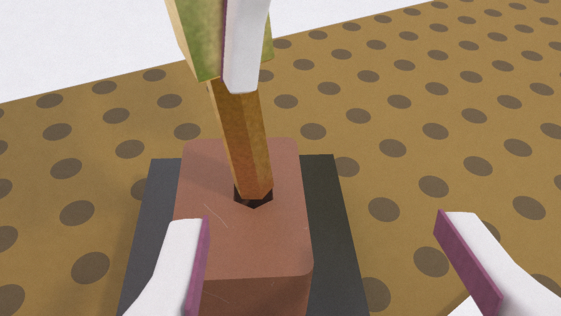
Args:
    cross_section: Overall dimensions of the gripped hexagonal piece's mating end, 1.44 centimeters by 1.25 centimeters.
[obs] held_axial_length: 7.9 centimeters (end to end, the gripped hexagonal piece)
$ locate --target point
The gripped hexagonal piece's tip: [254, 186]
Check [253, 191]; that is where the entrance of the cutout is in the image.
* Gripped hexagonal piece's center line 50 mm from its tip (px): [228, 69]
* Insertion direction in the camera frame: [-0.03, 0.71, 0.71]
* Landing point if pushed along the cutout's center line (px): [254, 191]
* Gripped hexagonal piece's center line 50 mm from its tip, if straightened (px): [251, 65]

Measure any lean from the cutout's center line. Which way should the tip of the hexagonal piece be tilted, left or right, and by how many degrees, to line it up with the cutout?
Left, 7 degrees

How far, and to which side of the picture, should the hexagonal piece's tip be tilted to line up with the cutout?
7° to the left

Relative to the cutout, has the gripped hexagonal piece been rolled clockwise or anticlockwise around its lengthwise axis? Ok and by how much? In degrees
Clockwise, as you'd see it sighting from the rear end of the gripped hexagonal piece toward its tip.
Anticlockwise, 20°

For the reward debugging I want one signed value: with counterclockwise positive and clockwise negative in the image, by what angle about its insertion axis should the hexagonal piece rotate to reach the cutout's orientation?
-20°

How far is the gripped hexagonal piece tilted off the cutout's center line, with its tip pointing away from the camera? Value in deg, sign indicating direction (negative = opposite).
+1
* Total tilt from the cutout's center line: 7°
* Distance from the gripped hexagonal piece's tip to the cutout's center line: 0.06 cm
